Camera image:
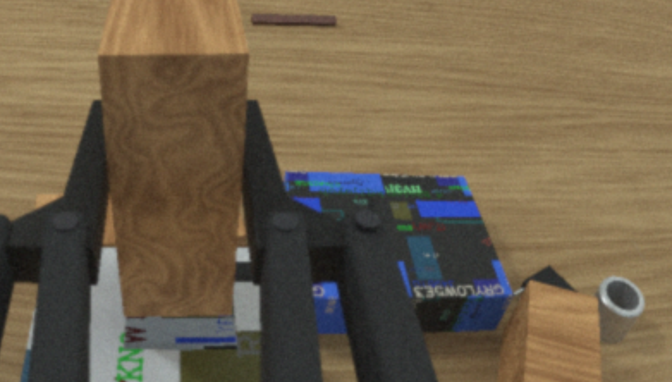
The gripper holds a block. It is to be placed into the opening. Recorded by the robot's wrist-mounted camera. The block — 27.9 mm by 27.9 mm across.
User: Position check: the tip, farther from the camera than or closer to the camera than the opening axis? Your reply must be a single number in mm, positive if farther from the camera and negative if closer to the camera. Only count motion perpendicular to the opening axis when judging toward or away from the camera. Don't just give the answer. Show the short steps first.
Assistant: Tip at (177, 276), opening at (180, 306)
Gap along the axis ≈ 6.7 mm
Pushed straight in, it lands at (177, 292)
Its miss has a component of 13.9 px farther from the camera
Scale that way ≈ 2.72 px/mm
Offset = 13.9 / 2.72 = 5.1 mm
=> 5.1
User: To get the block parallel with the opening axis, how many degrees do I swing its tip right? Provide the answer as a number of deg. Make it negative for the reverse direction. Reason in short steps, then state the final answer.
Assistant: Tip at (177, 276)
50 mm back along its center line: (175, 125)
If it were straight, that would be at (177, 125)
The difference has a component of 2.9 px left
At about 4.48 px/mm, that's 2.9 / 4.48 = 0.6 mm
Its top leans asin(0.6 / 50) = 1° that way, so its tip points right
=> -1
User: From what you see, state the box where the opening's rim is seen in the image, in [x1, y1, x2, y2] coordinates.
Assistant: [123, 267, 237, 349]
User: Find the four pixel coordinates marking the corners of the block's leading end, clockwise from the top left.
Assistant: (129, 241), (225, 240), (231, 315), (123, 316)
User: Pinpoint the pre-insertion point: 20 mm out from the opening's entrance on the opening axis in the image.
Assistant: (180, 256)
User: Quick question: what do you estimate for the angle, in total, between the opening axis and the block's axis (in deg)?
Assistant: 1°
